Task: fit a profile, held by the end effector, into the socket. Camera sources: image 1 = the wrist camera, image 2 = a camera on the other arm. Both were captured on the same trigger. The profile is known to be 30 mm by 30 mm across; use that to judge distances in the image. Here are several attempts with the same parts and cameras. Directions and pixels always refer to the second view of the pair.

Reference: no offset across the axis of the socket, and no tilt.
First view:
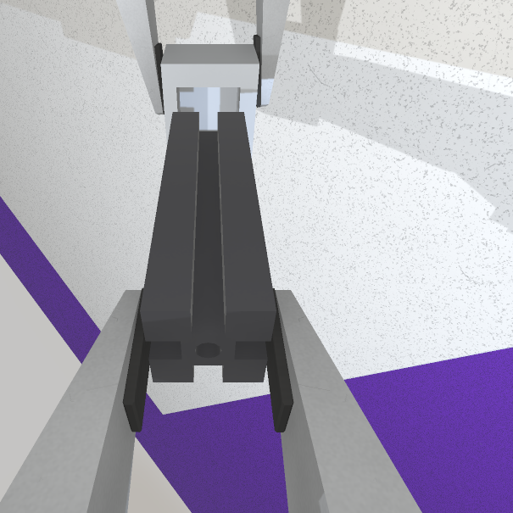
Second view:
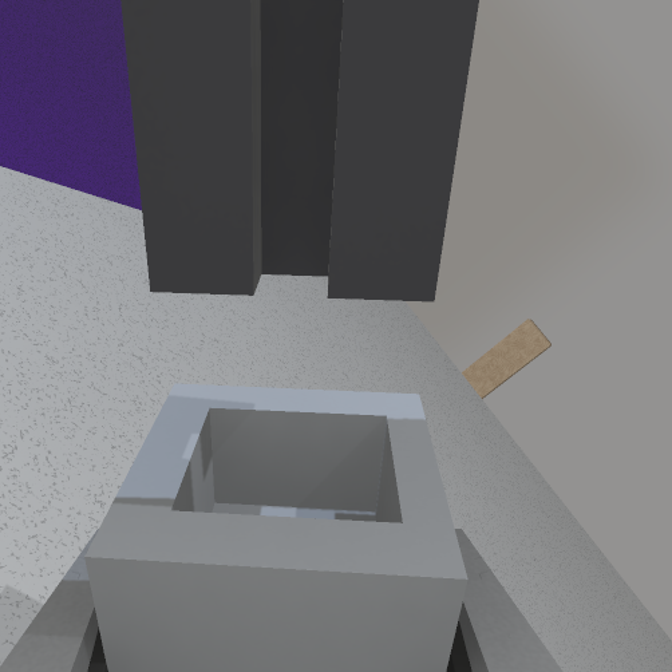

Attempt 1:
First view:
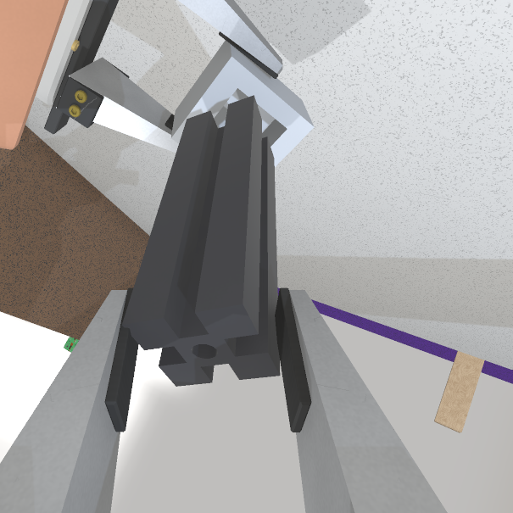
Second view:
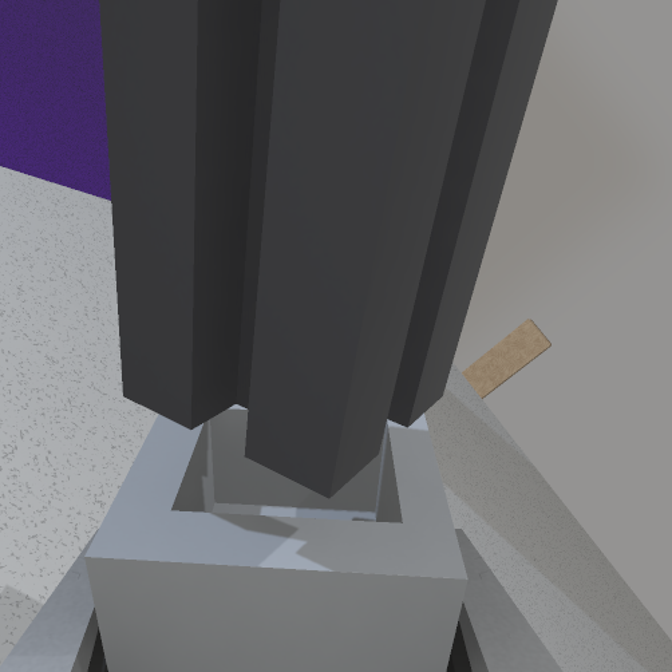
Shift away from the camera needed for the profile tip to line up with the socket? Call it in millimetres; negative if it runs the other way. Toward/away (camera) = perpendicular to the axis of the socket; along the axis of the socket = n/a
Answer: 6.8
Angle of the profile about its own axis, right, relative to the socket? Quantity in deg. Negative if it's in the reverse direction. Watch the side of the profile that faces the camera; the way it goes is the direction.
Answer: -31
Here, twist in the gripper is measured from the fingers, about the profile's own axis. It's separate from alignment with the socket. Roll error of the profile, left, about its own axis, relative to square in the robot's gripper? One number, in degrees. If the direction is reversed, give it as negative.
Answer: -22
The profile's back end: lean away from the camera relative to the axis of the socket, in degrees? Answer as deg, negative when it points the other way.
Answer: -4
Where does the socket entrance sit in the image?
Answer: [292, 457]

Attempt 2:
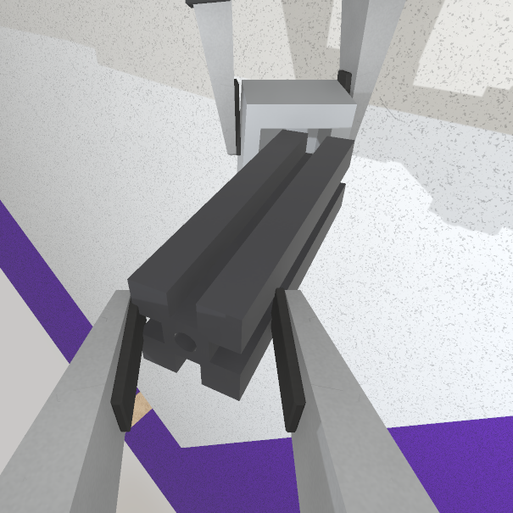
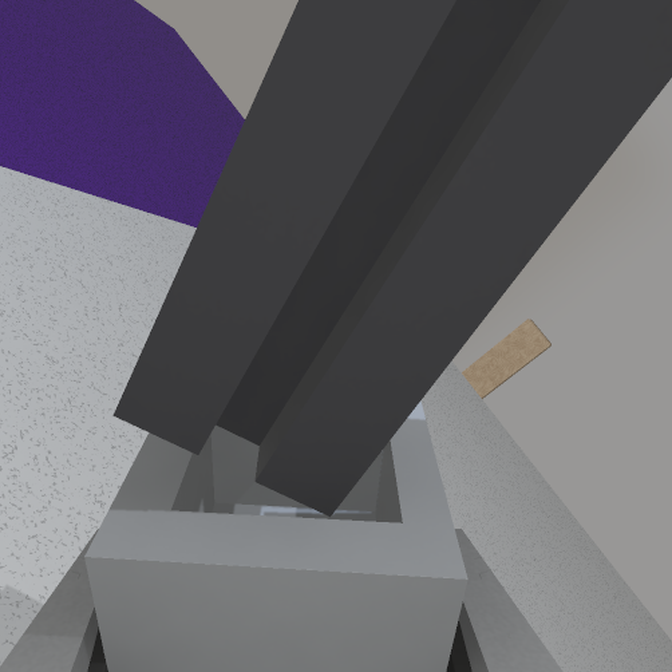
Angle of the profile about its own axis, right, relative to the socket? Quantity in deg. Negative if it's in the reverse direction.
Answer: 2
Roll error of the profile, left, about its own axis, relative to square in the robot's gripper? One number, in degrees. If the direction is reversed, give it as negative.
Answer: -2
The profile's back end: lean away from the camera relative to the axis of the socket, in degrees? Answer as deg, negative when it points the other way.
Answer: -4
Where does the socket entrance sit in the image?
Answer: [292, 457]

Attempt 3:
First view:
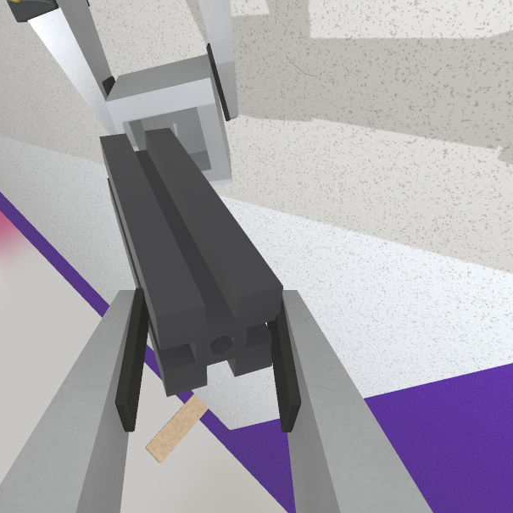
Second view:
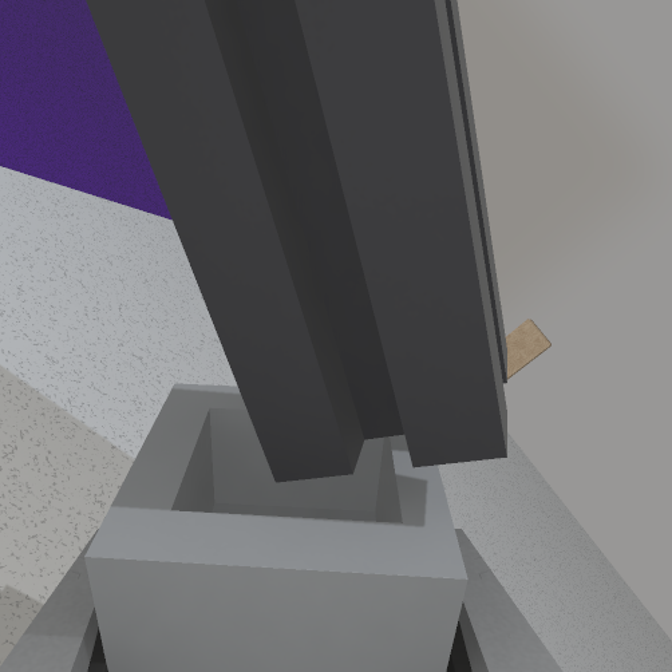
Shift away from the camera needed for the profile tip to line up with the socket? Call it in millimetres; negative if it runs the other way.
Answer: -2.7
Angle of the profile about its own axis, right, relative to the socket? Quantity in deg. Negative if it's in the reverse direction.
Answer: -13
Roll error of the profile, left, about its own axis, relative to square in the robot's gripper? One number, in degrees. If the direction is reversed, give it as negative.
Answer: -1
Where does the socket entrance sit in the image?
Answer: [292, 457]

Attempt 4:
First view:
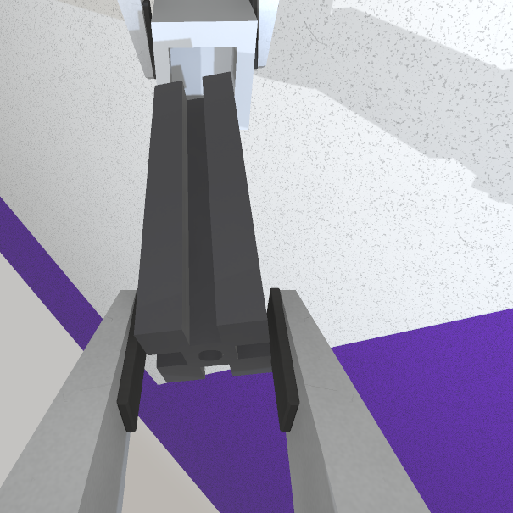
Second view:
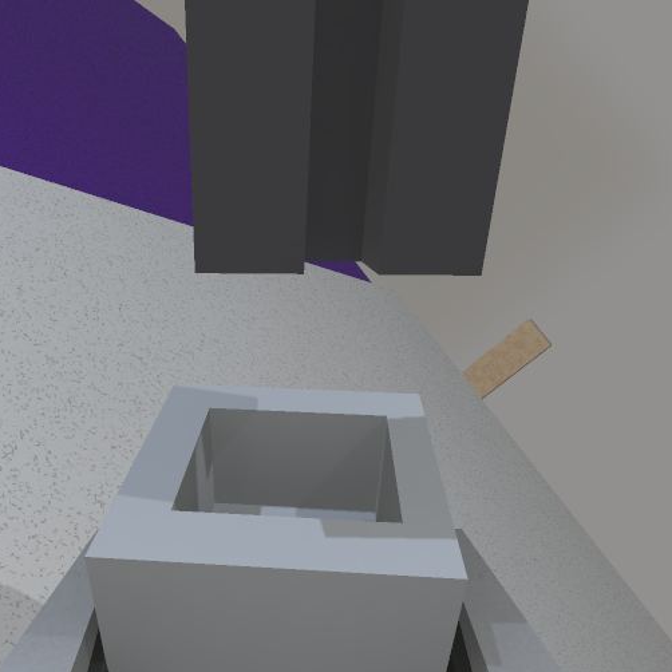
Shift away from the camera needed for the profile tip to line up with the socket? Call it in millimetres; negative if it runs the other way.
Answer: 0.1
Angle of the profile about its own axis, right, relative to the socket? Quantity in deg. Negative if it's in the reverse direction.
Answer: 10
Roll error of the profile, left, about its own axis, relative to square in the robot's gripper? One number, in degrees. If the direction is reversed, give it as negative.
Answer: -10
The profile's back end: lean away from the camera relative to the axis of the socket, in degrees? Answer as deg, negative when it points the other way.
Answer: 5
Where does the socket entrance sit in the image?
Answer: [292, 457]
